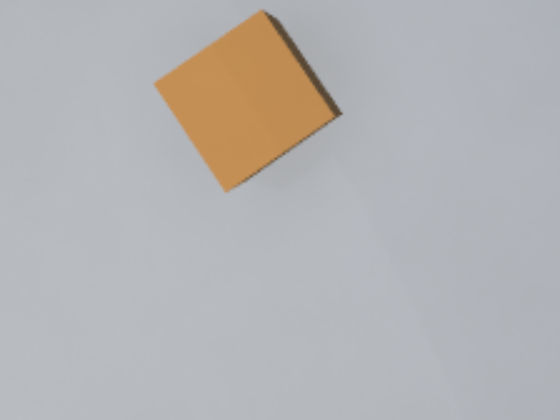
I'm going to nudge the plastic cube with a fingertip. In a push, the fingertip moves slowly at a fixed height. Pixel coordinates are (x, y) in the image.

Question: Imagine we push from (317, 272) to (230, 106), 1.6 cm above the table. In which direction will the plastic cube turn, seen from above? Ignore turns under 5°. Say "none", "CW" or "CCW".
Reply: CW
